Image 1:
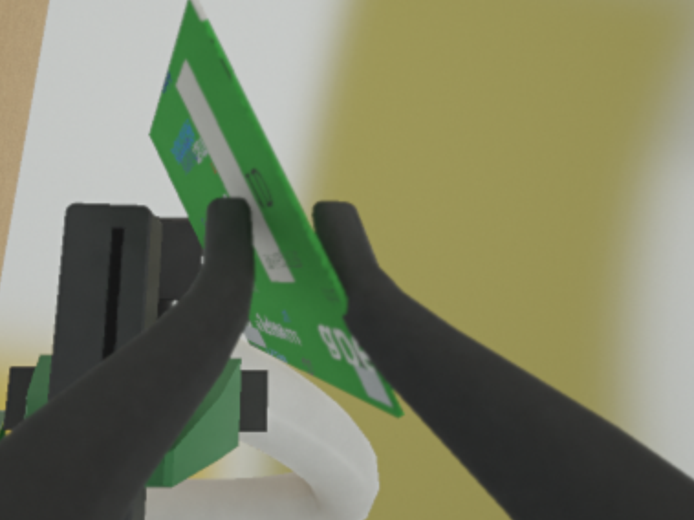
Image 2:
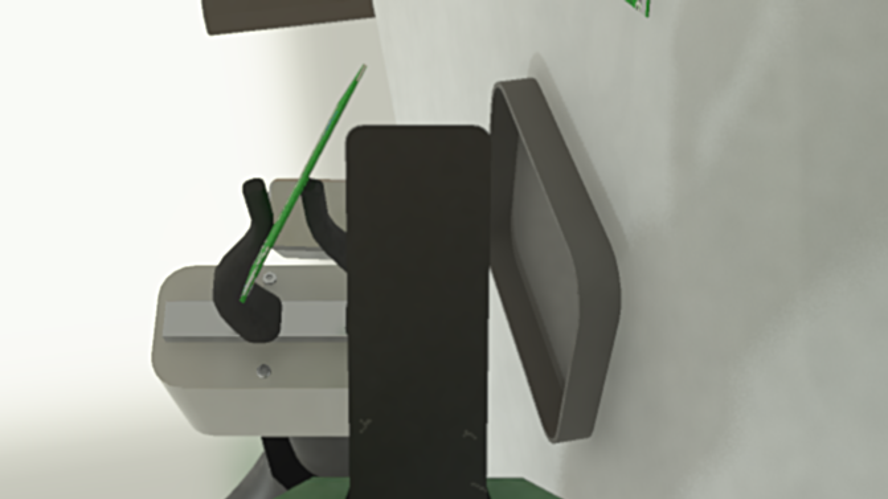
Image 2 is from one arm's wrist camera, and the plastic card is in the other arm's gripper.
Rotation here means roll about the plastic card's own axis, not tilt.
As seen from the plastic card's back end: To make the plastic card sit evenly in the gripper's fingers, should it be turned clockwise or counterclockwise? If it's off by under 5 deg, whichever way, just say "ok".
clockwise
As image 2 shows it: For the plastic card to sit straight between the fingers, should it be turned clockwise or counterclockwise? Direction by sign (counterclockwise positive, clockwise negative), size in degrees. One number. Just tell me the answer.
29
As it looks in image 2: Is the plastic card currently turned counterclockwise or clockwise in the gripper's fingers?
clockwise
